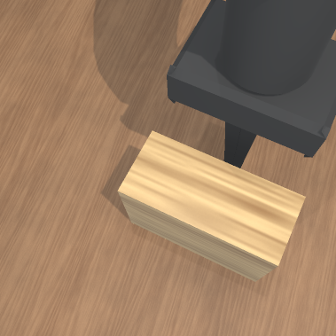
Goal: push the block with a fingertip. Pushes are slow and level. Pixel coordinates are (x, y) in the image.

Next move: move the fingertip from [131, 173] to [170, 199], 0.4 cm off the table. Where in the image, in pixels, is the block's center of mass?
[207, 211]

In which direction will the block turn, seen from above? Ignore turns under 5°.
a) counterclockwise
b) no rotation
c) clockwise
b
